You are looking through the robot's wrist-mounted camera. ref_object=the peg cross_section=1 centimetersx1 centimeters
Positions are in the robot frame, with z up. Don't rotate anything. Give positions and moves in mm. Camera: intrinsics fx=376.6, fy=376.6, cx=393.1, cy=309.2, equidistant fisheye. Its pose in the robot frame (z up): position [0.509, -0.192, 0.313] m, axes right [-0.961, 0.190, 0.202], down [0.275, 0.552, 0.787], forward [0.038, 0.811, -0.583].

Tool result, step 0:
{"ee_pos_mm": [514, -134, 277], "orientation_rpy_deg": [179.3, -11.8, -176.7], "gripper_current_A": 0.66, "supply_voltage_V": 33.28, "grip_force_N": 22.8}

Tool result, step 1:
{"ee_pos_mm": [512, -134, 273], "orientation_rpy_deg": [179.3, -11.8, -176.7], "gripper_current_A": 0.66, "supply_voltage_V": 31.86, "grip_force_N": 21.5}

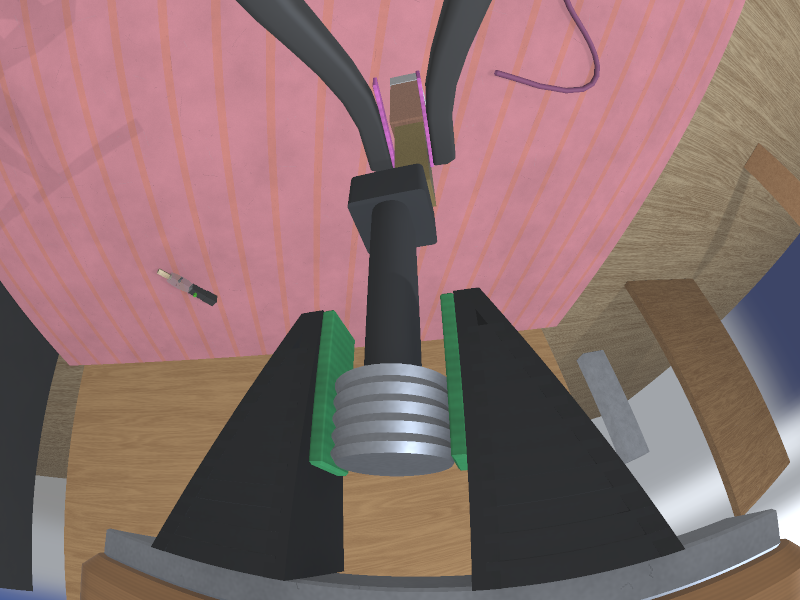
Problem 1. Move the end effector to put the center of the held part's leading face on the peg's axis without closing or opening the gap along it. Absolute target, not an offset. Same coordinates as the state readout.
[508, -125, 274]

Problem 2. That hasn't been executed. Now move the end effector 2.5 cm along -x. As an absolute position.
[487, -134, 273]

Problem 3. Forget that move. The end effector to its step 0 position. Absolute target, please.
[514, -134, 277]
